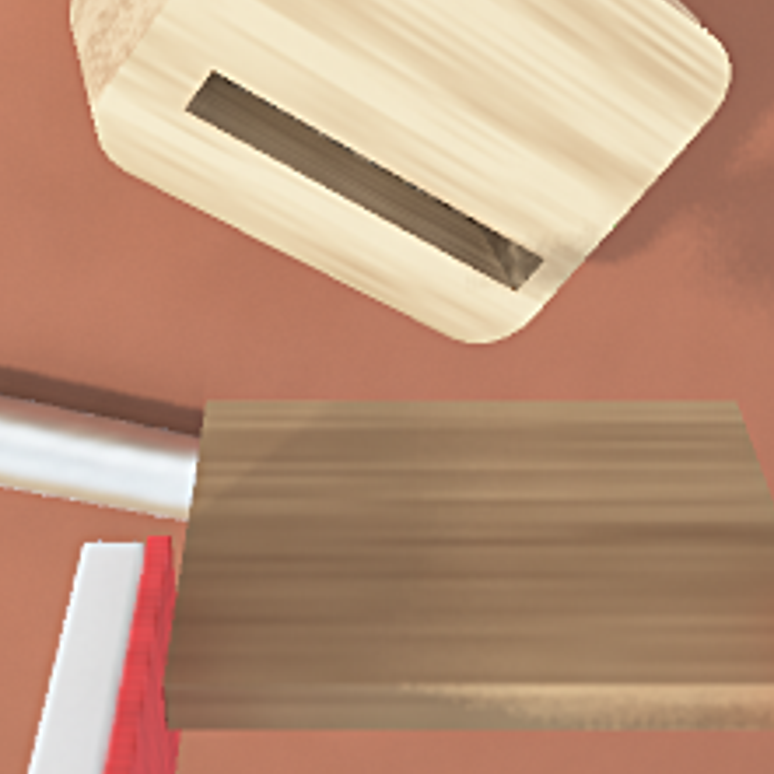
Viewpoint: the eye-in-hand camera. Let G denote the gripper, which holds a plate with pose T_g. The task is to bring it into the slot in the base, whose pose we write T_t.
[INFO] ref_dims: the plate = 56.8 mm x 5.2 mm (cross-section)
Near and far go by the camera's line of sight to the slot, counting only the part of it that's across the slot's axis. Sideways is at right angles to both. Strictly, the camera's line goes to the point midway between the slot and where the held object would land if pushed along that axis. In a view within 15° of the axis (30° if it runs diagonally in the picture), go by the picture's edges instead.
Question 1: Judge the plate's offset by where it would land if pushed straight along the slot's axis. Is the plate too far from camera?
No

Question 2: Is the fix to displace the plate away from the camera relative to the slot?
Yes

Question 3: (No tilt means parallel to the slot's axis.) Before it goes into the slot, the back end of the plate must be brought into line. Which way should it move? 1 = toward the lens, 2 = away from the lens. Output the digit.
2

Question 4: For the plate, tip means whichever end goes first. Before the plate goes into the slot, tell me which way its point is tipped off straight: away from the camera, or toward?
Away

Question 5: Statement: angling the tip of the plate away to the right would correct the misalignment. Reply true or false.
false

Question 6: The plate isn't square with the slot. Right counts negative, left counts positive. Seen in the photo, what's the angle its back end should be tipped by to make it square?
-11°

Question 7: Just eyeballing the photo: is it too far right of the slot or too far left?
It's too far left.

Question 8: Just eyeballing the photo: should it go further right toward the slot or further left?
It should go further right.

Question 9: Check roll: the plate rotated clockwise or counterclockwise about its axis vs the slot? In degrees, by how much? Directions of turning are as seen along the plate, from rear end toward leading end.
38 degrees counterclockwise

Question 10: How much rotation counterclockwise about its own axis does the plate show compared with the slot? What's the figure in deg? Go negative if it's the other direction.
38

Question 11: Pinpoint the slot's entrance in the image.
[376, 189]

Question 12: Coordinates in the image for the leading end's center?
[470, 419]

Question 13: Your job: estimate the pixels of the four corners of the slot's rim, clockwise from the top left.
[213, 69], [545, 259], [516, 292], [183, 109]

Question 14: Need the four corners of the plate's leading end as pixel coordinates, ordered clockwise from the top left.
[206, 399], [735, 399], [730, 439], [209, 439]

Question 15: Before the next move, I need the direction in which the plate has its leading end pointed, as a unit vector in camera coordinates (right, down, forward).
[0.00, -0.51, 0.86]

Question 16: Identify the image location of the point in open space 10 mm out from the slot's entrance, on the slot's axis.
[396, 230]

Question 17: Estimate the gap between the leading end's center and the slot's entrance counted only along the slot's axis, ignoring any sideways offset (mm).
48.0

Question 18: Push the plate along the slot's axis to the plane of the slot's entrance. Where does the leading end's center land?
[360, 188]

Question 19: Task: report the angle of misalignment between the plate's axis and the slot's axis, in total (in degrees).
16
